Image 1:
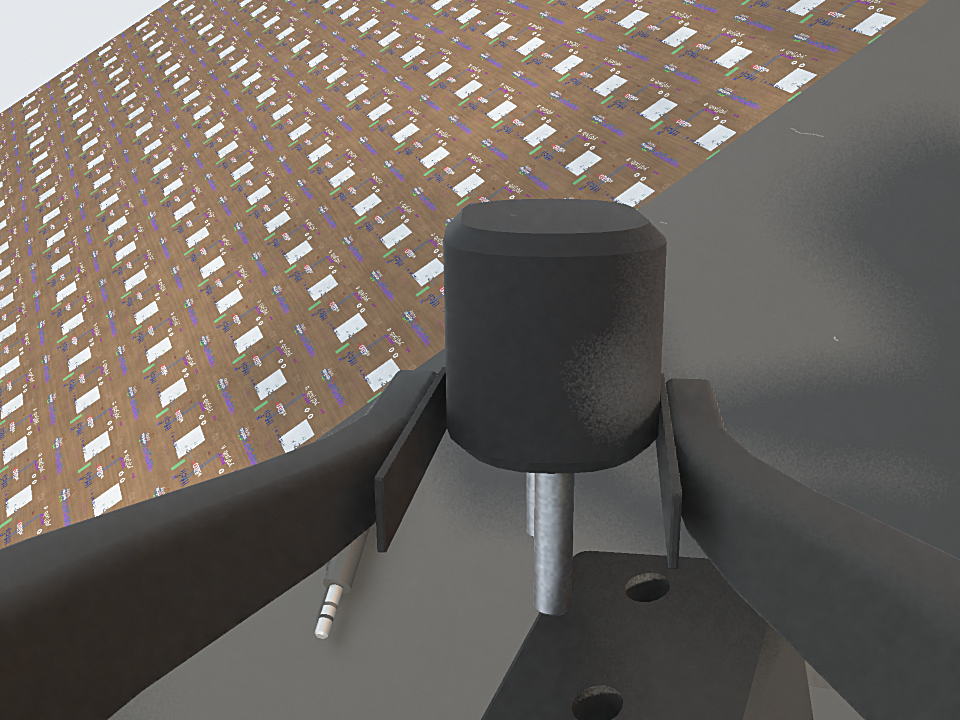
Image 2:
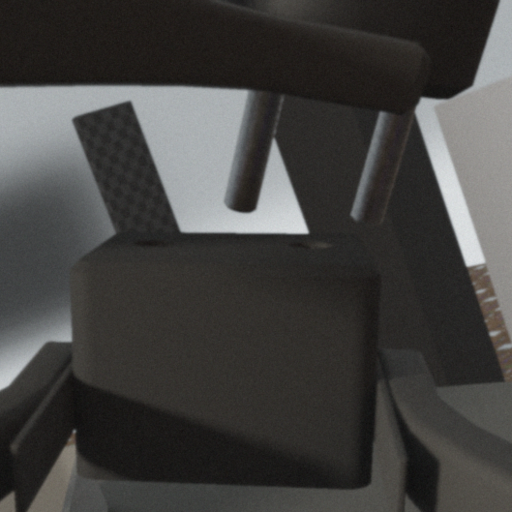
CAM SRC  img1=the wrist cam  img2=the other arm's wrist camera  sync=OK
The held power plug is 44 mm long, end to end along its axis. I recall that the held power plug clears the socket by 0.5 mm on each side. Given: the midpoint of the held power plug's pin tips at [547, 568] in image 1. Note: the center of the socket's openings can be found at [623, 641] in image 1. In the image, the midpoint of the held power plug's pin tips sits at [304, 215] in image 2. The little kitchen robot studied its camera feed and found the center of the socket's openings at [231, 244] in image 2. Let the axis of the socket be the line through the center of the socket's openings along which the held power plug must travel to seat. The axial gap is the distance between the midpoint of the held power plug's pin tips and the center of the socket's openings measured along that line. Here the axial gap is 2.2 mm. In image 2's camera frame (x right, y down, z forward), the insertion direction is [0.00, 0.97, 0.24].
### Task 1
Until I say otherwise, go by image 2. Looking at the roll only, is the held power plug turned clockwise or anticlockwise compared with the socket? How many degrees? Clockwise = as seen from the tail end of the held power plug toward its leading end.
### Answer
Anticlockwise, 26 degrees
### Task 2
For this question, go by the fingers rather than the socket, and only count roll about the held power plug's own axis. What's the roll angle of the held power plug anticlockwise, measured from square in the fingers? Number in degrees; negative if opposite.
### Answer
8
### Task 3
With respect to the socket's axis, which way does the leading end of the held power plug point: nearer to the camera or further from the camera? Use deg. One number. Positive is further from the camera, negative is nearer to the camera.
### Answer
9
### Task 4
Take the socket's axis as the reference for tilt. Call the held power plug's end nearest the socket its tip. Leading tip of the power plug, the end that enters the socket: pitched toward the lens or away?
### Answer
Away
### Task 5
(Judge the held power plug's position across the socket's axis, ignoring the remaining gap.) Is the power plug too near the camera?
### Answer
No
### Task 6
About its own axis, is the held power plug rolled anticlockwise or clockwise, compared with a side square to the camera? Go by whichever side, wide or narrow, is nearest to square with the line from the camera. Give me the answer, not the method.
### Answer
Anticlockwise
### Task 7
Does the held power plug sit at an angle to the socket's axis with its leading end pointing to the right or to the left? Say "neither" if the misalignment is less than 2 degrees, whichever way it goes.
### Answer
Left
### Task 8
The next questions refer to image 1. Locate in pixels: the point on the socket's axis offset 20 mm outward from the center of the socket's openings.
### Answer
[587, 492]
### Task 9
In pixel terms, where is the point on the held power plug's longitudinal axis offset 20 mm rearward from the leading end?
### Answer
[548, 416]
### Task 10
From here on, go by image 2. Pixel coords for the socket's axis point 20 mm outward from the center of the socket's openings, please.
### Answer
[233, 72]
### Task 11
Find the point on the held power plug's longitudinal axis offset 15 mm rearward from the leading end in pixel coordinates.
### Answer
[333, 102]
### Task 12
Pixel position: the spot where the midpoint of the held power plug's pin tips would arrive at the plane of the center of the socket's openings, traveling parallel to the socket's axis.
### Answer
[303, 232]
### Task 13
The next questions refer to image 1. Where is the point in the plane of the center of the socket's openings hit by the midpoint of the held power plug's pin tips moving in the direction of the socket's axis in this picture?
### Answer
[551, 582]
